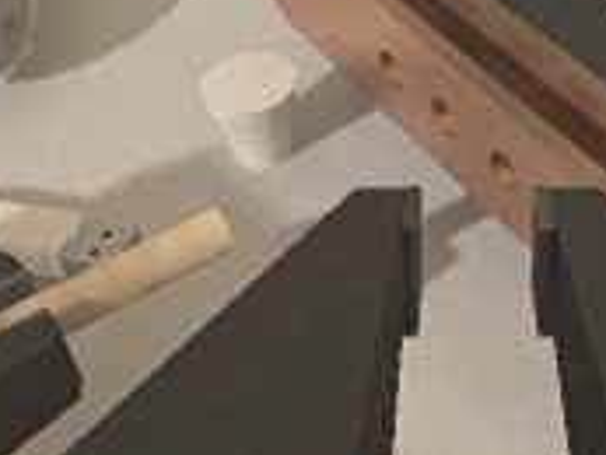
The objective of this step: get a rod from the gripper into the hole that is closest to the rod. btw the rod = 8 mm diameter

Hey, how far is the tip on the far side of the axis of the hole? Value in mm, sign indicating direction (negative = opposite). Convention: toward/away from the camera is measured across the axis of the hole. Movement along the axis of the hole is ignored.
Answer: 0
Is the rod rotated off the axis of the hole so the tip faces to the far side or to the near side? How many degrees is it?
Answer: 0°
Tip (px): [223, 229]
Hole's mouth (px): [444, 118]
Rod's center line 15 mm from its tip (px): [140, 270]
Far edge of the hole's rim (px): [436, 122]
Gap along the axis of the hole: 45 mm
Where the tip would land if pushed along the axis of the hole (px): [444, 118]
